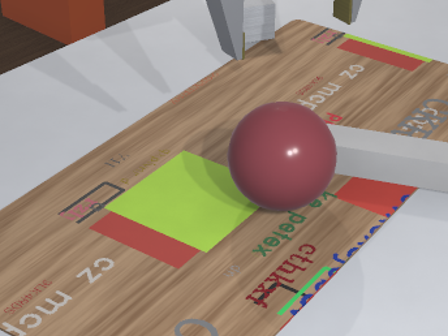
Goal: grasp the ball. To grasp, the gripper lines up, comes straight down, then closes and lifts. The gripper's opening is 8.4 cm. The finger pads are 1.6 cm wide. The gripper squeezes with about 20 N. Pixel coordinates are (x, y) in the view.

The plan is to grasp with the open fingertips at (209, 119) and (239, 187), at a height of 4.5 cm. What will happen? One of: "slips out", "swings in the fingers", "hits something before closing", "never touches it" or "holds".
slips out
